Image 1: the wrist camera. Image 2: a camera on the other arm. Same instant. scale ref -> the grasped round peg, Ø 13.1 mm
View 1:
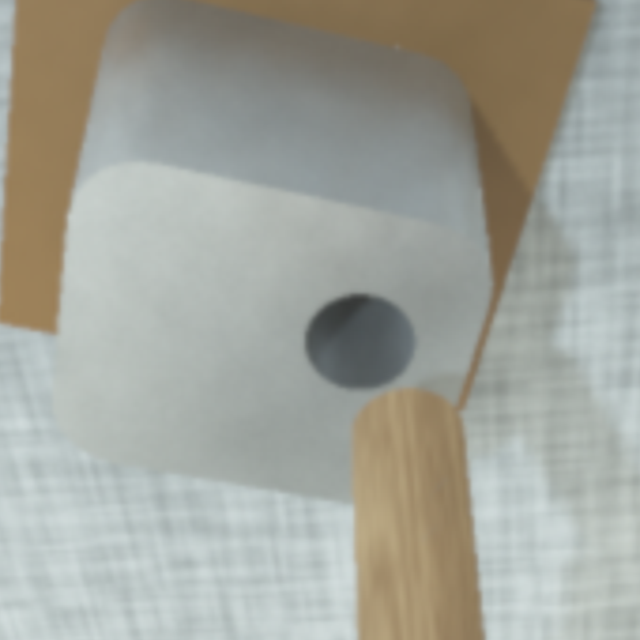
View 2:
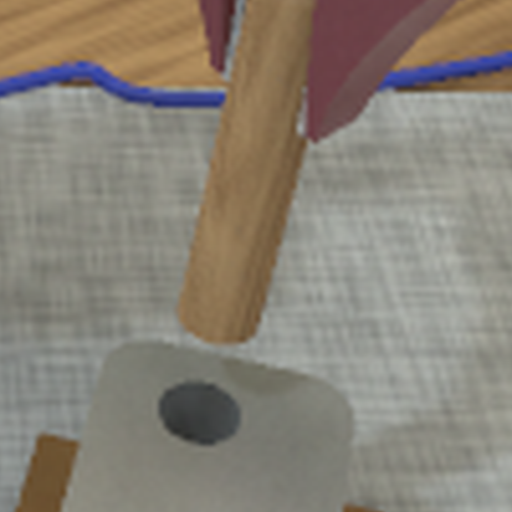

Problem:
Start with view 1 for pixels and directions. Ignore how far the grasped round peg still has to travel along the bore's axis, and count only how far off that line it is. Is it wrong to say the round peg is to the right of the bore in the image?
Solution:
No

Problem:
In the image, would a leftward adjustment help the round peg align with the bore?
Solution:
Yes

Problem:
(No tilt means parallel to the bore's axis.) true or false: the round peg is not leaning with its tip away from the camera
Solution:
true

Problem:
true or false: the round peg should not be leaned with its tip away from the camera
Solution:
false

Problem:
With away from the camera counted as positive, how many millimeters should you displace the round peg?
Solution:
-1.1 mm
